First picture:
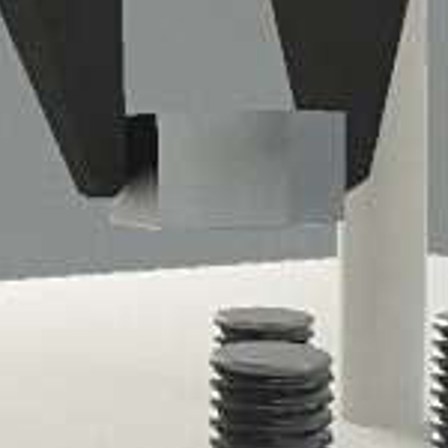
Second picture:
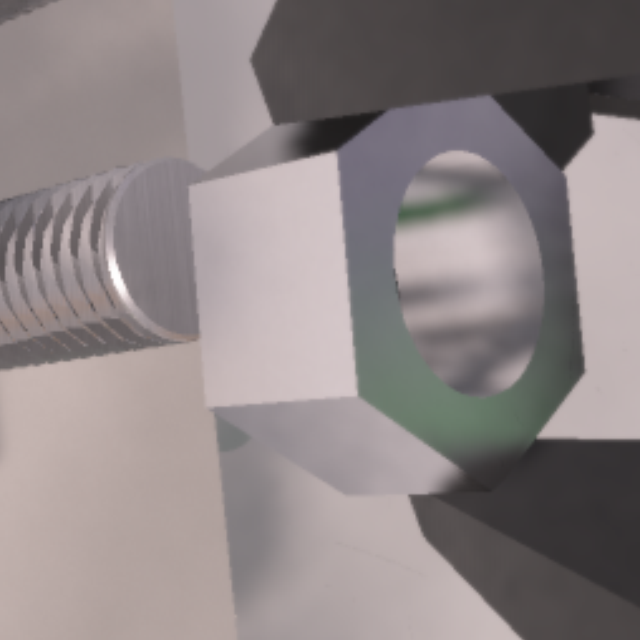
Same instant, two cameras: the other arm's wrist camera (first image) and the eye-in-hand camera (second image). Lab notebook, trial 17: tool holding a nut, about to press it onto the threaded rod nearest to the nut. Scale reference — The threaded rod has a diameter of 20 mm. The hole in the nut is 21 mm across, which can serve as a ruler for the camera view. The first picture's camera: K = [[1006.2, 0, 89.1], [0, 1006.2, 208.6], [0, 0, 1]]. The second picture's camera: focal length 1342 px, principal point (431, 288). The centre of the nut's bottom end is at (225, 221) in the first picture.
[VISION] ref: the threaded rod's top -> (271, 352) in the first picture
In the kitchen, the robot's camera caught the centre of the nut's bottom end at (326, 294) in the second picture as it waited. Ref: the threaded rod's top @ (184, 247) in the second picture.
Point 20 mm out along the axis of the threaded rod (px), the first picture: (272, 226)
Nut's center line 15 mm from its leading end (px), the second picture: (455, 276)
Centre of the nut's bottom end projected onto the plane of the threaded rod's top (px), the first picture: (224, 349)
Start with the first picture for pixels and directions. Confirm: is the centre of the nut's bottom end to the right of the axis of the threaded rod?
No
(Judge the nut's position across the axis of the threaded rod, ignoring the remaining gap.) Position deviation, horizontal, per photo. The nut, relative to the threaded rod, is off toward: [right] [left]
Left
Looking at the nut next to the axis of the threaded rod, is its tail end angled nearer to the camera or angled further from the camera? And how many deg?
0 degrees
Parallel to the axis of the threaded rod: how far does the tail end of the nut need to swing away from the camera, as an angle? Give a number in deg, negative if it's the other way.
0
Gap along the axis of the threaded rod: 0.0206 m
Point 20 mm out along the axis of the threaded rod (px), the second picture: (326, 218)
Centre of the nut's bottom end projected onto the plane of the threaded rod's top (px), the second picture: (178, 318)
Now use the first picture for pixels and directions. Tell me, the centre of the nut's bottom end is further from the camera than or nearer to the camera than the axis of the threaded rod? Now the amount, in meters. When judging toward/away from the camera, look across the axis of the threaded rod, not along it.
Further, 0.0016 m
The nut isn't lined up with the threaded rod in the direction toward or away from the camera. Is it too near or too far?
Too far
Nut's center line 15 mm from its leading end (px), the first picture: (225, 126)
